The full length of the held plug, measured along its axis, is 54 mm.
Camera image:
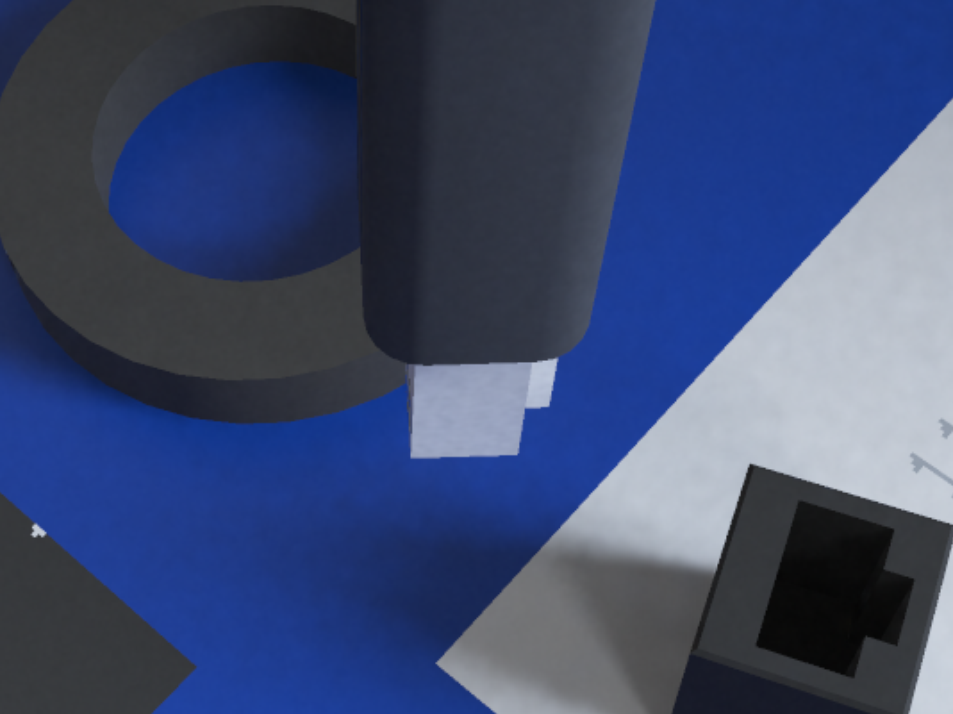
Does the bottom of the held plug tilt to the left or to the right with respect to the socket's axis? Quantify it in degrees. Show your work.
Bottom at (458, 377)
30 mm back along its center line: (485, 72)
If it were straight, that would be at (452, 87)
The difference has a component of 27.7 px to the right
At about 20.27 px/mm, that's 27.7 / 20.27 = 1.4 mm
Its top leans asin(1.4 / 30) = 3° that way, so its bottom points to the left
Answer: Left, 3°
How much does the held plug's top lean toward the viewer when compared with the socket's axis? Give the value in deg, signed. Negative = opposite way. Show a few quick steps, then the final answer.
If it were straight, the held plug would be seen about 28° from end-on
It's seen about 30° from end-on
Its top leans 30 - 28 = 2° away from the viewer, so its bottom points toward the viewer
Answer: -2
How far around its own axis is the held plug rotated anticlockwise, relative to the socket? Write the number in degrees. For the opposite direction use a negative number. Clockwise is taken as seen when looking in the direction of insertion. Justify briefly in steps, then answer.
Across its bottom, its midline runs from (388, 379) to (527, 375)
Matched to the socket, that would run from (393, 356) to (524, 398)
So it's rolled about 23° anticlockwise
Answer: 23
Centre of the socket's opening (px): (825, 587)
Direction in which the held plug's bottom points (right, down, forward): [0.04, 0.49, 0.87]
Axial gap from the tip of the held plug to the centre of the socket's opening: 21.5 mm
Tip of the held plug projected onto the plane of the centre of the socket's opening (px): (460, 514)
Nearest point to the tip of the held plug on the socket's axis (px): (885, 455)
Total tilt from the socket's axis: 4°
